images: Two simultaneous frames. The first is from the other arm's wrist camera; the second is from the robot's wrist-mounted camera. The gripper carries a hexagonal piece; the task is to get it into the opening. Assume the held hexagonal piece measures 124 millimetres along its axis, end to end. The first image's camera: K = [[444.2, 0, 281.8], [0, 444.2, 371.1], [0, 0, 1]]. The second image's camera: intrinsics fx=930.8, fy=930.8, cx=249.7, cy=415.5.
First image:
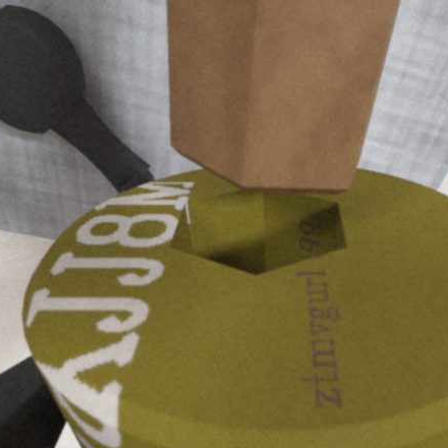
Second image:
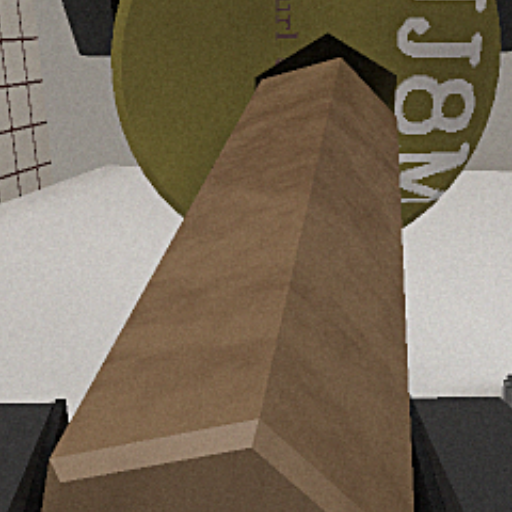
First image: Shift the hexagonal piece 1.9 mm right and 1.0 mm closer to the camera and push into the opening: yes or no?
No. That move goes the wrong way. Tilt the hexagonal piece's back end 8° left, pivoting on its tip. Turn it 14° counterclockwise, as seen from its back end. Move the hexagonal piece 1.9 mm left and 1.0 mm closer to the camera. Then slide it straight in.

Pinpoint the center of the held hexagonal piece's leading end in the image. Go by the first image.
[270, 159]

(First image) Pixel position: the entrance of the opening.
[259, 223]

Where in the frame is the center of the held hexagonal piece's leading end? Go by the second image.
[318, 136]

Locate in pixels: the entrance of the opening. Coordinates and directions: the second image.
[324, 118]

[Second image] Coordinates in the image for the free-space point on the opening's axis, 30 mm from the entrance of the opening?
[341, 162]

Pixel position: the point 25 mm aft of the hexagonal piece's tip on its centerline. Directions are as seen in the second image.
[309, 176]

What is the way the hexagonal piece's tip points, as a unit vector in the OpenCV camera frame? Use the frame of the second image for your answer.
[0.12, -0.51, 0.85]

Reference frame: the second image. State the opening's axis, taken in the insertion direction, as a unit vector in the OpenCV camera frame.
[-0.02, -0.51, 0.86]

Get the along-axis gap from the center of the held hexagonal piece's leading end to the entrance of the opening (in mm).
9.3

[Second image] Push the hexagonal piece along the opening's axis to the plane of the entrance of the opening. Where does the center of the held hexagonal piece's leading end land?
[314, 124]

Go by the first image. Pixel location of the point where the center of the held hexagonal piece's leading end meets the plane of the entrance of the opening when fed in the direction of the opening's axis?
[271, 220]

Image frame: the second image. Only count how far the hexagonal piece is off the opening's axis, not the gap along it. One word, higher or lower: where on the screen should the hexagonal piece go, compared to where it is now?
higher
